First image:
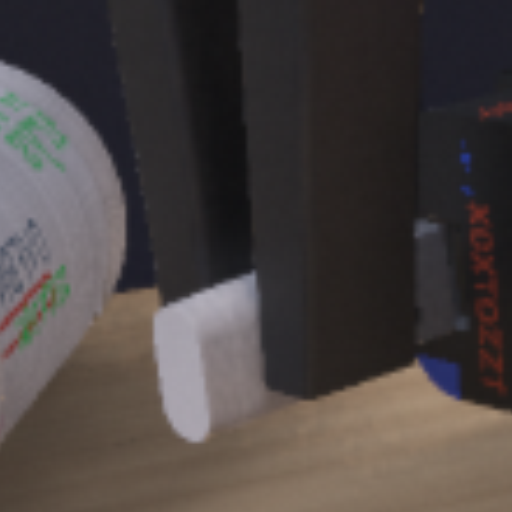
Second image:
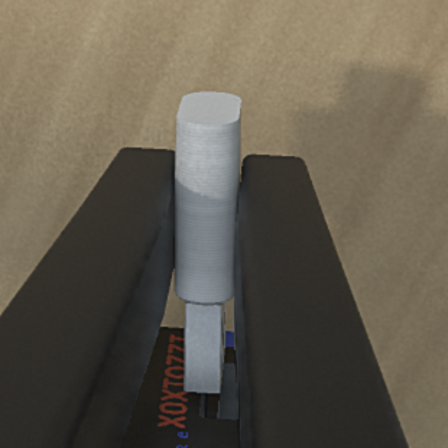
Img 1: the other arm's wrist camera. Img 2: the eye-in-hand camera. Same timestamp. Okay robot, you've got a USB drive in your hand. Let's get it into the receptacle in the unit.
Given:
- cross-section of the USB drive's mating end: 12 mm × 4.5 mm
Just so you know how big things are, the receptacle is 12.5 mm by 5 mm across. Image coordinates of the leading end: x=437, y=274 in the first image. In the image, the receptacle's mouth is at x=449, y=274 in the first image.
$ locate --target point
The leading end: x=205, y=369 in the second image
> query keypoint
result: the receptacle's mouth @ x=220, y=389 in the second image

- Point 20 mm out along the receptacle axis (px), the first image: x=305, y=319
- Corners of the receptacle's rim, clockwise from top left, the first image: x=429, y=216, x=460, y=222, x=469, y=332, x=438, y=325
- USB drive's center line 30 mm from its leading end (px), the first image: x=216, y=361
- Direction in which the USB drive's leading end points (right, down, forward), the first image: [0.62, -0.25, 0.74]
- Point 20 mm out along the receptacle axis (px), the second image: x=226, y=246
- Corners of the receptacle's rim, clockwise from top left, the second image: x=203, y=361, x=241, y=364, x=239, y=420, x=198, y=417
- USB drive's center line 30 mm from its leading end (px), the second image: x=209, y=142
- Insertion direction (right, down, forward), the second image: [-0.01, 0.97, 0.26]
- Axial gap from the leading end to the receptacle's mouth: 0.35 cm
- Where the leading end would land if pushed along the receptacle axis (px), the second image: x=204, y=393
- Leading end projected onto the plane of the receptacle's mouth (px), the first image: x=461, y=267

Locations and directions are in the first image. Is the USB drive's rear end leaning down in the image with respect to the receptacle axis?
Yes

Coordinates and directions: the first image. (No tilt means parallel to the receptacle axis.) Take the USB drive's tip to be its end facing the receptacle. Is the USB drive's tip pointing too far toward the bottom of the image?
No

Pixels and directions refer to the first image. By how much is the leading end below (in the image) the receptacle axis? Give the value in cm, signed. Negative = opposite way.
-0.04

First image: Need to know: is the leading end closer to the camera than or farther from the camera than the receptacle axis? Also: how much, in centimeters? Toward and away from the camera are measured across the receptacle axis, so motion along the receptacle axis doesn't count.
Closer, 0.23 cm

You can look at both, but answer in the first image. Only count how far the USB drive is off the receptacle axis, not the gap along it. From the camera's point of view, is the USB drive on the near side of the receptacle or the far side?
The near side.

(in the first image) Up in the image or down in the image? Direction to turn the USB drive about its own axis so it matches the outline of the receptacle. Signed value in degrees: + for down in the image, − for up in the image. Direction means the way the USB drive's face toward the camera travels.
-1

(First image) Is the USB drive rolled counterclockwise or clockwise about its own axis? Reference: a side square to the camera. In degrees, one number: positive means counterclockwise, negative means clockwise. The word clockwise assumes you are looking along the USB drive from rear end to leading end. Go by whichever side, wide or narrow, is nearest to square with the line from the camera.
-23

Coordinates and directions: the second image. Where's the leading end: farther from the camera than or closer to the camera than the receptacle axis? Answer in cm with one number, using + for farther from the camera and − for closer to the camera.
-0.11

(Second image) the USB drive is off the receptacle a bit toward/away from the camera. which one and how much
toward, 1.1 mm
